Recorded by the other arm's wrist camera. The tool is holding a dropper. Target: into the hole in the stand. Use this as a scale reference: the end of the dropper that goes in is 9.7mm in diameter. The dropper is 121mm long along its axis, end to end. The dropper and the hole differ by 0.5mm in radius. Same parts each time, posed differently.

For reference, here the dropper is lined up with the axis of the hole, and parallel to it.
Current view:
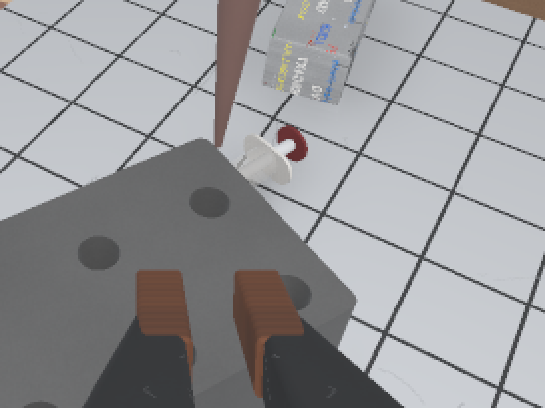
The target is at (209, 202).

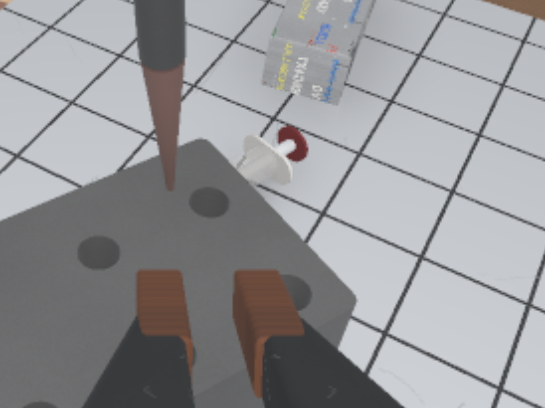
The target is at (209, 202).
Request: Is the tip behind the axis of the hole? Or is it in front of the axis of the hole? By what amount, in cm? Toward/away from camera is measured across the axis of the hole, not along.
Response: 0.22 cm behind

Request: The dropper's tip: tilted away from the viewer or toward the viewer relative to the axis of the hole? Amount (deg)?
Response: 7 degrees away

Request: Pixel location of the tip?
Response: (170, 188)

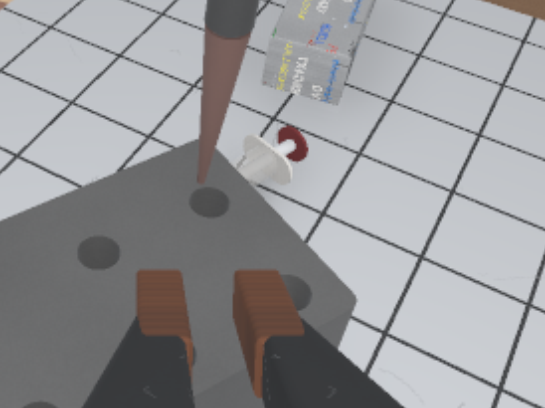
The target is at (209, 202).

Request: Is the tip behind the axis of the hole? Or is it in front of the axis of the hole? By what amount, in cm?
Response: 0.38 cm in front

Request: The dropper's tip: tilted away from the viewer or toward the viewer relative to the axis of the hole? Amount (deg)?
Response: 1 degree away

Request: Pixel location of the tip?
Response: (201, 181)

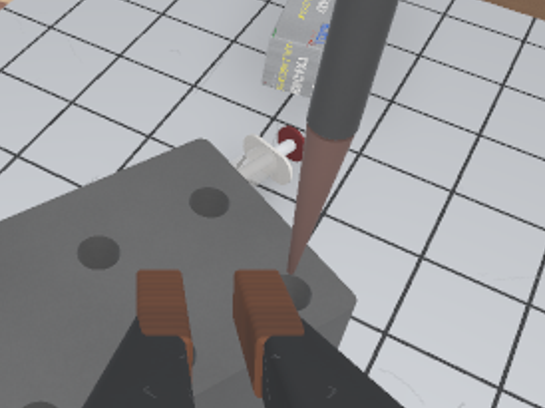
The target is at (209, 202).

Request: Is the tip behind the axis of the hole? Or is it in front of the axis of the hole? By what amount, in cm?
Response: 1.75 cm in front

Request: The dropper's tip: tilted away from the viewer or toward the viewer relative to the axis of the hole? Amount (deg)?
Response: 0 degrees

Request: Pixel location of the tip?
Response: (290, 271)

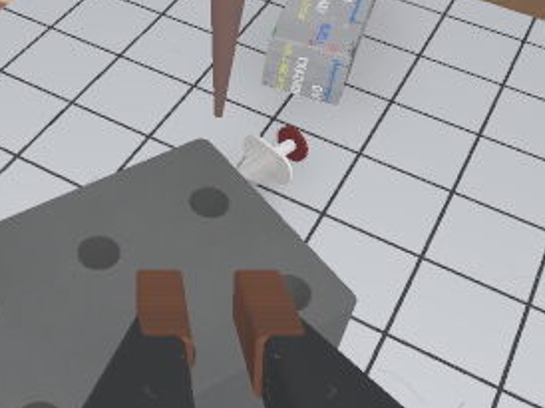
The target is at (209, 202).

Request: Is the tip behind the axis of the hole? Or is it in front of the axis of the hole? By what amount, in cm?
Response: 0.20 cm behind

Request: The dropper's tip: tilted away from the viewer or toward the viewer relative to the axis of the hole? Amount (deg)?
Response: 0 degrees

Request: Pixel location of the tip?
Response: (218, 115)

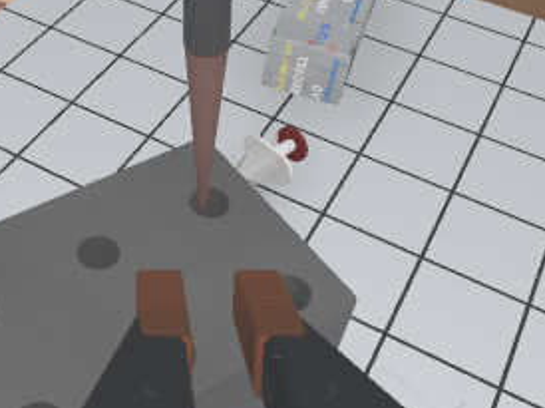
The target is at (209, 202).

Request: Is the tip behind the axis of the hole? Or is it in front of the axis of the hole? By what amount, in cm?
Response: 0.19 cm in front

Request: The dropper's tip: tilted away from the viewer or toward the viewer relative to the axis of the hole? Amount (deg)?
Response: 5 degrees toward

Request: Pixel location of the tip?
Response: (202, 206)

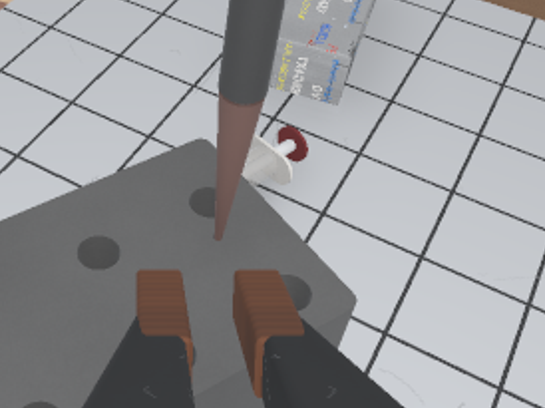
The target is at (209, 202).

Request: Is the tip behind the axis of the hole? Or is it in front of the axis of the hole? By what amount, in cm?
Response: 1.25 cm in front

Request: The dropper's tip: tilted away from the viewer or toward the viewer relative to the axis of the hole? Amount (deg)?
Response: 0 degrees

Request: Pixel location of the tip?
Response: (218, 238)

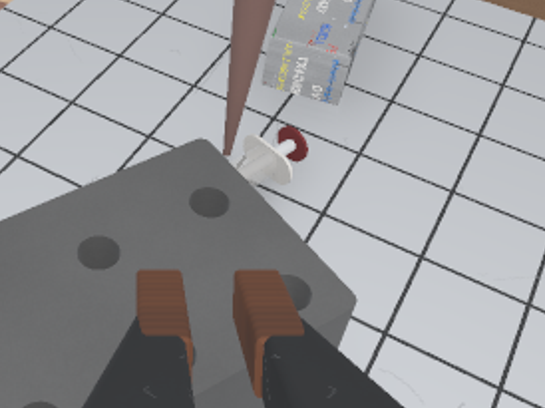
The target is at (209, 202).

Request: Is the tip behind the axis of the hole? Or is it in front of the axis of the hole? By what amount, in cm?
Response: 0.82 cm behind

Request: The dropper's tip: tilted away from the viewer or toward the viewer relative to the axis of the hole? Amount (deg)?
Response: 6 degrees toward

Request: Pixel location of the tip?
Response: (226, 154)
